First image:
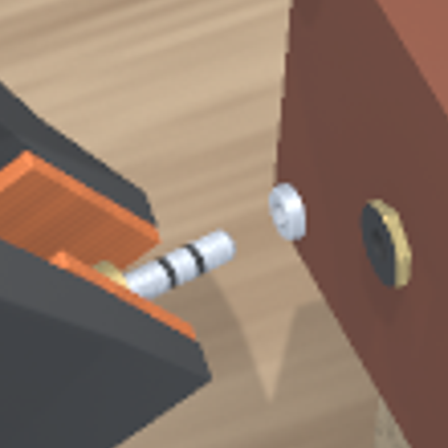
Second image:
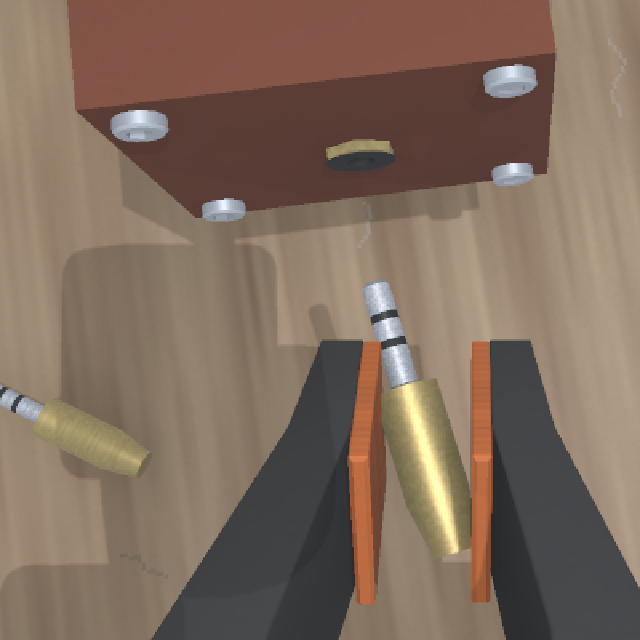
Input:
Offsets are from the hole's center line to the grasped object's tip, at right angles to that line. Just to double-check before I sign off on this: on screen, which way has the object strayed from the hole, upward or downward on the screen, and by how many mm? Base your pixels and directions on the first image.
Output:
Upward, 5 mm

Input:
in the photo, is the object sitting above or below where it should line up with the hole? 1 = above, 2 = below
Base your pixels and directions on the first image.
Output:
1

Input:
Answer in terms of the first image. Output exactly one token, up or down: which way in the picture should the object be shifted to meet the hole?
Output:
down

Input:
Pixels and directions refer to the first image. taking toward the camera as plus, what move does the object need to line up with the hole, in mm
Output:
-8 mm

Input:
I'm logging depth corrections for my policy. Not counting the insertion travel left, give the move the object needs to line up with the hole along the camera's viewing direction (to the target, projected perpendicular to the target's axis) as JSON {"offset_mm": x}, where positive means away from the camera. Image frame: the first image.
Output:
{"offset_mm": 8}

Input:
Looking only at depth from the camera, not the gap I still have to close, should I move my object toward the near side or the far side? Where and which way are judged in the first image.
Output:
Toward the far side.

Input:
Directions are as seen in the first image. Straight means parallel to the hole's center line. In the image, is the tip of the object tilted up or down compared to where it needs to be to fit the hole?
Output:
up

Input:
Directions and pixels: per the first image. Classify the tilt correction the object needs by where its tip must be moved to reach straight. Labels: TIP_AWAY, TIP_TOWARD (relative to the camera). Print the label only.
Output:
TIP_TOWARD

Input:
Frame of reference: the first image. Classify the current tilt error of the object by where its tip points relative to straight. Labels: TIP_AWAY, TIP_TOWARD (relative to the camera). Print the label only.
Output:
TIP_AWAY

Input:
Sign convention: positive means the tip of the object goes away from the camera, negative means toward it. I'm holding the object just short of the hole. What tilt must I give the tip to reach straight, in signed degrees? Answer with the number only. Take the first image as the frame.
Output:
-6
